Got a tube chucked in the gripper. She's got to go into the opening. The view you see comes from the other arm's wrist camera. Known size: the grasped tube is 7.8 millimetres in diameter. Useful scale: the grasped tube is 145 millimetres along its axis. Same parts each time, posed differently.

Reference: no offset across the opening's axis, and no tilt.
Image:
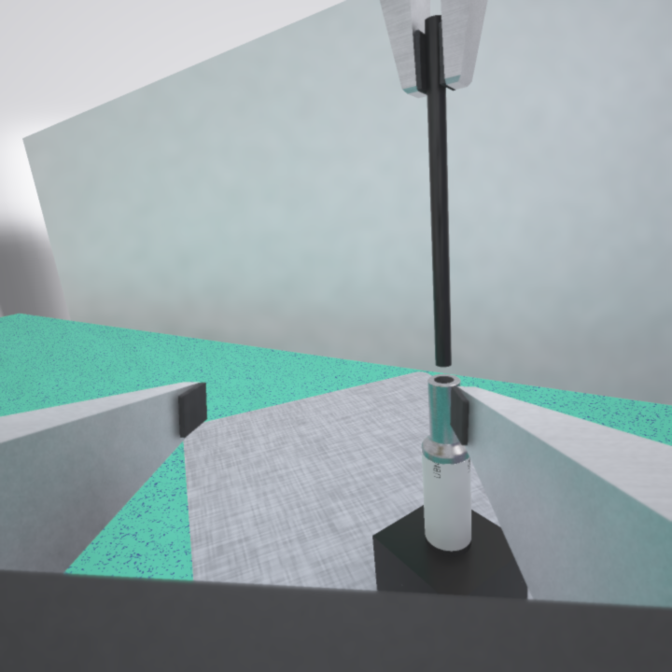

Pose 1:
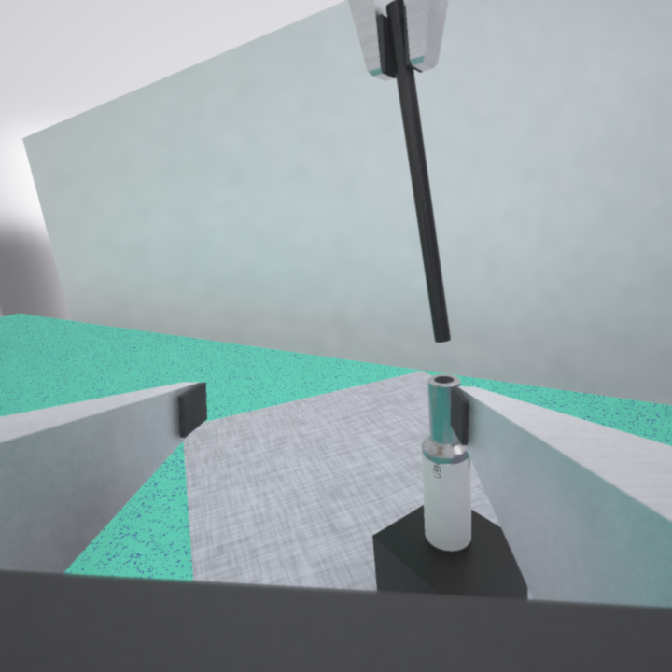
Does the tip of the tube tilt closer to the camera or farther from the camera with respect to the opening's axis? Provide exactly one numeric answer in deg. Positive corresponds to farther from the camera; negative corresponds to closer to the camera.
-2

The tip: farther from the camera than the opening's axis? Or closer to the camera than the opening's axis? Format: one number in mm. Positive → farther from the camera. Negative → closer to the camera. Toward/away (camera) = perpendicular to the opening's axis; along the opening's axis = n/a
3
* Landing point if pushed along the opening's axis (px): (443, 377)
